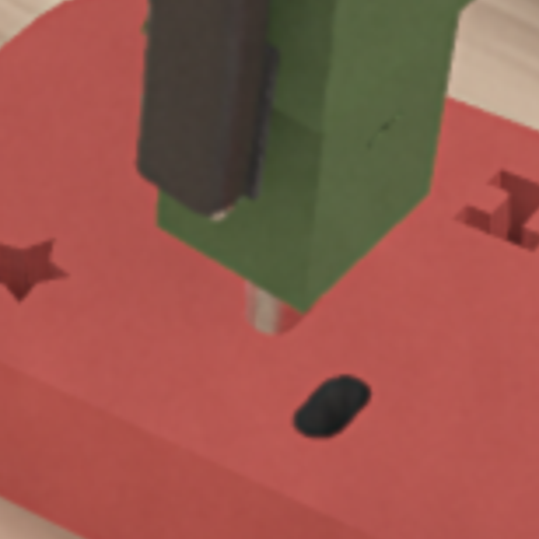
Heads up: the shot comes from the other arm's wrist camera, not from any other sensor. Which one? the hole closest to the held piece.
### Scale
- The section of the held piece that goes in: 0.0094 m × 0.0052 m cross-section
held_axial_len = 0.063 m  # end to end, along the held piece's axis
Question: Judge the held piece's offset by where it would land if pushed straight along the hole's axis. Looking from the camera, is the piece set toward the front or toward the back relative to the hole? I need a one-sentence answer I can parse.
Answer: It is set toward the front.
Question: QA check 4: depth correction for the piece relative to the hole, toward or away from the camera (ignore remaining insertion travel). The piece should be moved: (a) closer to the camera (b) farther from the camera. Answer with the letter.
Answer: b
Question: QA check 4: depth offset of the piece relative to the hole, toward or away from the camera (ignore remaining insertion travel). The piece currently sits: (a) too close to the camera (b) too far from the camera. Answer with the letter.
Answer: a
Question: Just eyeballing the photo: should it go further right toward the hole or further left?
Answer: It should go further right.
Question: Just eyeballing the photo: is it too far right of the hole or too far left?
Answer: It's too far left.
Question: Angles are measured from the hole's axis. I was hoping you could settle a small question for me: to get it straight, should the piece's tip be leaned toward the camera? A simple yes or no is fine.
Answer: Yes
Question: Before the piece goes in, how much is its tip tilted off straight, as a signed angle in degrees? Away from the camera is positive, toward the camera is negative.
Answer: +5°
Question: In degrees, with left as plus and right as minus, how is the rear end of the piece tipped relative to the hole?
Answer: -6°
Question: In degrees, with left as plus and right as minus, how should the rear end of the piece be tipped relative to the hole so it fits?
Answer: +6°
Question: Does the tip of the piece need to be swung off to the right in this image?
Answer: Yes.
